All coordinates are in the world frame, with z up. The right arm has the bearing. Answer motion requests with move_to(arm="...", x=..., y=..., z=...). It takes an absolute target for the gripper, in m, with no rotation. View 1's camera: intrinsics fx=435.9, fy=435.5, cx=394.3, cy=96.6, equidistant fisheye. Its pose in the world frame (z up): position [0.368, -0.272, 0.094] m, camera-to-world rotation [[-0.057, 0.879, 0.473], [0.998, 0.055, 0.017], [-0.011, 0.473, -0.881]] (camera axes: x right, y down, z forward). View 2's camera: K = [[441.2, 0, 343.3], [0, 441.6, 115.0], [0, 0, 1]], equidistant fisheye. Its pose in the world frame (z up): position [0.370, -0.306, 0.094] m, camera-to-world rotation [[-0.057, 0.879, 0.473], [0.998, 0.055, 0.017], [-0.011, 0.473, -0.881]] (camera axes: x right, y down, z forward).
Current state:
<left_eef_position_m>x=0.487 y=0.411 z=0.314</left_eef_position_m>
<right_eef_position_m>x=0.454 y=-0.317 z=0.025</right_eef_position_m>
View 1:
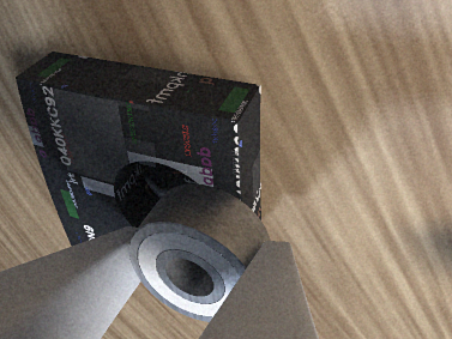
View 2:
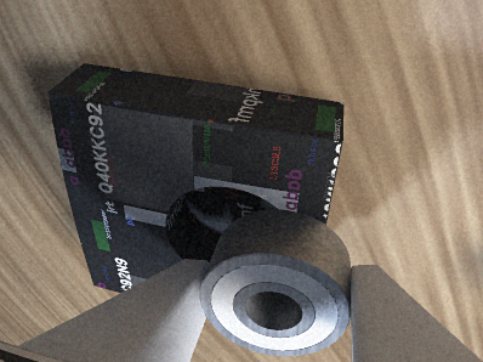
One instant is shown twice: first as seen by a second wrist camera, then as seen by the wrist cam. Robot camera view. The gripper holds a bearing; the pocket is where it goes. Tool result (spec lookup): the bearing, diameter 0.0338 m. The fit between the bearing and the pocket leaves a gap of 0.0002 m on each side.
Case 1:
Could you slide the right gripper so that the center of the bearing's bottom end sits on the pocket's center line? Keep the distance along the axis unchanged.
move_to(arm="right", x=0.449, y=-0.330, z=0.025)
